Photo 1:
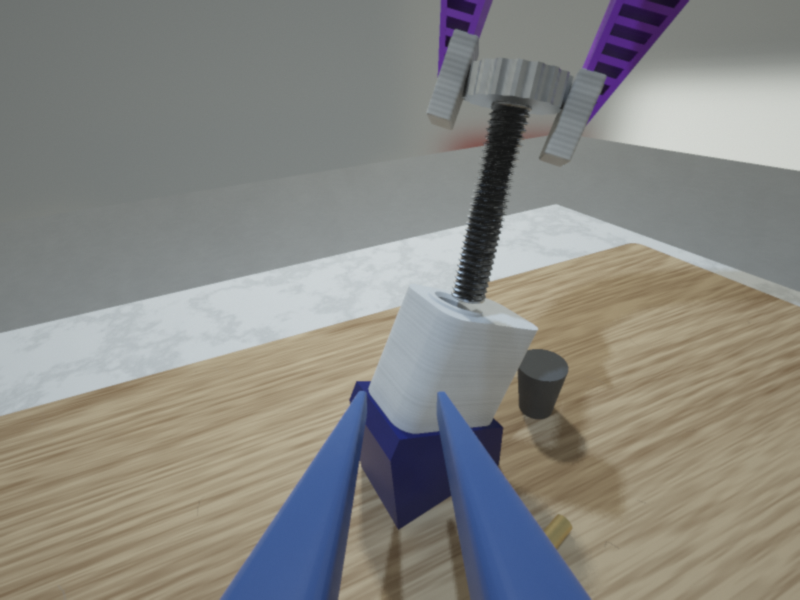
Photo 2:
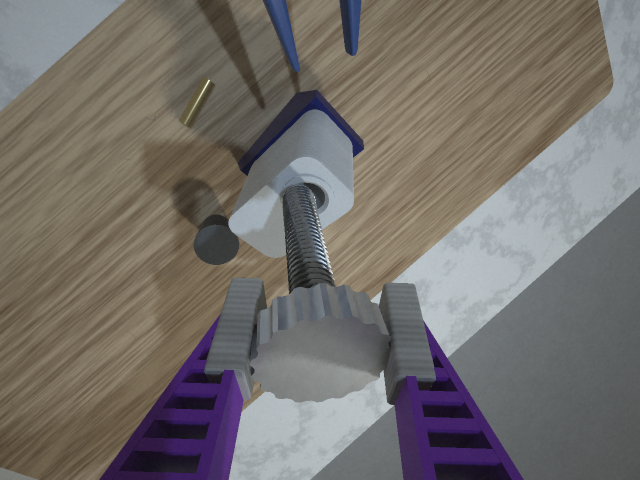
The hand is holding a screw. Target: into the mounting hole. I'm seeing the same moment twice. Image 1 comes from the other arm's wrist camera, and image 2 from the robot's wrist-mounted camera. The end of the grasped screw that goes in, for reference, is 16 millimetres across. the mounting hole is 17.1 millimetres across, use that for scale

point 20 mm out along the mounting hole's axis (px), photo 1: [473, 261]
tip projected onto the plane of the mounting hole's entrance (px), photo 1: [464, 306]
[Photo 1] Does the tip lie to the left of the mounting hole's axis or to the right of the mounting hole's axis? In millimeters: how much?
right, 4.4 mm
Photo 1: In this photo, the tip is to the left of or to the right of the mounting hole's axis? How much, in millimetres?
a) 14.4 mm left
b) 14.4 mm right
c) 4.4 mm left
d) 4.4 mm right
d
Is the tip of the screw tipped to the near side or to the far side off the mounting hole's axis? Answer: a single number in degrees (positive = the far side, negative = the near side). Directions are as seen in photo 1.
+7
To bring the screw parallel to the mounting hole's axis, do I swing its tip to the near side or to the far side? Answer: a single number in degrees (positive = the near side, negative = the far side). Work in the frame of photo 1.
+7
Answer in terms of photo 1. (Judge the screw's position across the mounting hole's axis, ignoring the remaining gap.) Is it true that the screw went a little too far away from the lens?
No
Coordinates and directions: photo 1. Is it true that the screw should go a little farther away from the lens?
Yes
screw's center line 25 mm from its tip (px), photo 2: [302, 227]
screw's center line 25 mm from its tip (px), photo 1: [480, 243]
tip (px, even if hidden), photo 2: [298, 198]
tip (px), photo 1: [467, 297]
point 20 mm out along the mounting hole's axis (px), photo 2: [304, 225]
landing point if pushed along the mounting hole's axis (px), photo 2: [299, 193]
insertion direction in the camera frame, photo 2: [0.05, -0.67, 0.74]
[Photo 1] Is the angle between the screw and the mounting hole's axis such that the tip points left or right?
right
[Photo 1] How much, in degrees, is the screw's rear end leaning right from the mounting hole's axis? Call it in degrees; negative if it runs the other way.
-10
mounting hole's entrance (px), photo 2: [307, 199]
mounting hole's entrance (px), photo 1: [455, 301]
